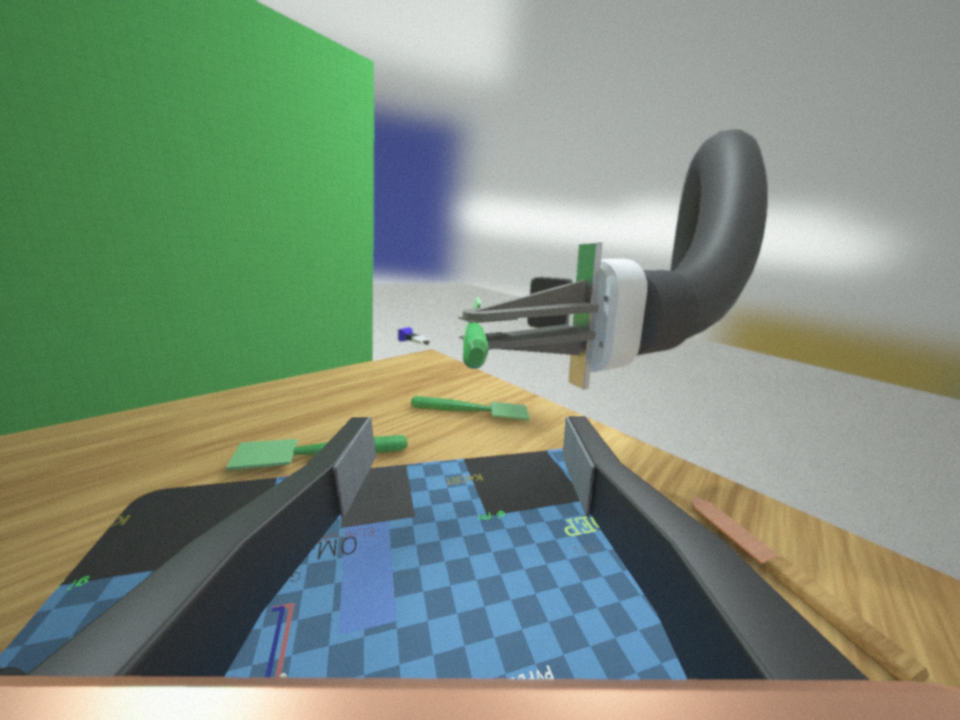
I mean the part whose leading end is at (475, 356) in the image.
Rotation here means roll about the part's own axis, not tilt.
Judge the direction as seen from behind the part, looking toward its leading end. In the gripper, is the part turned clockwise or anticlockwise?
Anticlockwise
